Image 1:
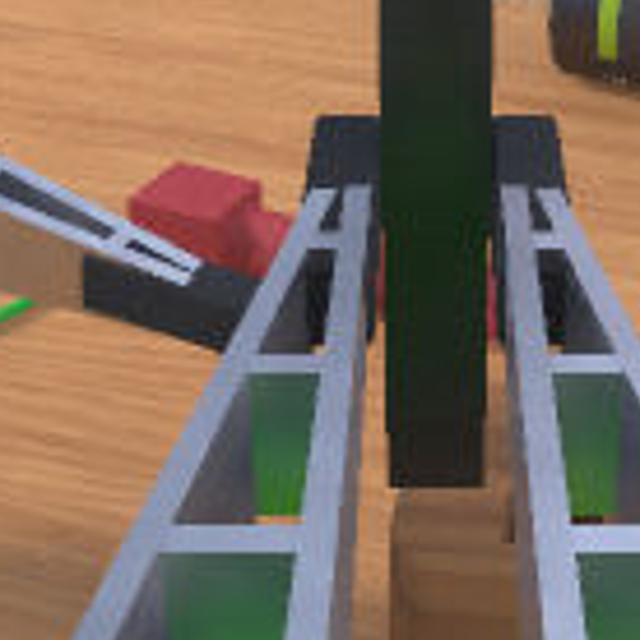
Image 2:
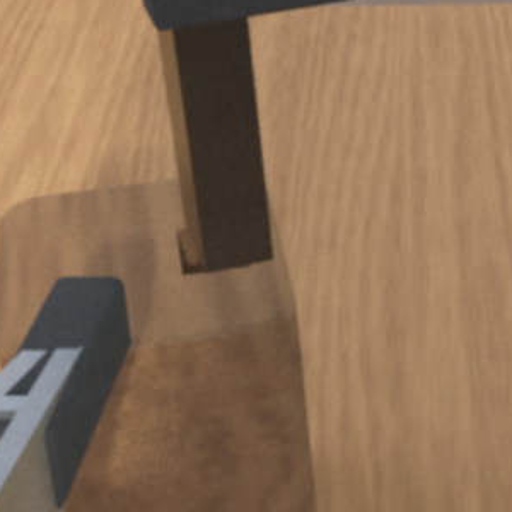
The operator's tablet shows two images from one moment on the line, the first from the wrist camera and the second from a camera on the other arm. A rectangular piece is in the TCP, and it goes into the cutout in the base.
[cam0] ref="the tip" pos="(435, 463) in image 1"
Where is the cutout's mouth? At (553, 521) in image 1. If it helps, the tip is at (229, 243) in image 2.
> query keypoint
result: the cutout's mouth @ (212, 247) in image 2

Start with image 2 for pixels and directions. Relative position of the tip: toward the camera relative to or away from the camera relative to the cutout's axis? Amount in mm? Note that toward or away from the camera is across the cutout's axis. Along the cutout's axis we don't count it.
toward, 15 mm
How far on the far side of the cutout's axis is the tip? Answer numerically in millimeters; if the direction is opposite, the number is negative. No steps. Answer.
-15
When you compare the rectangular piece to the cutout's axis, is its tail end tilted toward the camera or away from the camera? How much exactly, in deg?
0°
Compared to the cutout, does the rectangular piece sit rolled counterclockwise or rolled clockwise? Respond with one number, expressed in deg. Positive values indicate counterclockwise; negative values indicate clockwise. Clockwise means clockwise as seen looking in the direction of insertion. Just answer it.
+8
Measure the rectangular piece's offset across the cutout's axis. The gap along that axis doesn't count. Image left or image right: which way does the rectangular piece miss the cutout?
Image right
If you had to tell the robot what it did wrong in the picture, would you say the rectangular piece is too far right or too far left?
I'd say it's too far right.
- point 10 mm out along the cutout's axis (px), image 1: (556, 461)
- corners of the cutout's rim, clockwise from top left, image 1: (508, 493), (603, 501), (600, 551), (501, 542)
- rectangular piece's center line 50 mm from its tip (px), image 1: (435, 108)
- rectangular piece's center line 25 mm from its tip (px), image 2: (206, 67)
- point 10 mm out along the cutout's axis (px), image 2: (204, 186)
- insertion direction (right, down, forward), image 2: [0.01, 0.81, 0.59]
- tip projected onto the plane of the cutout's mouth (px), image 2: (236, 303)
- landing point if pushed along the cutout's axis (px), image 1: (435, 520)
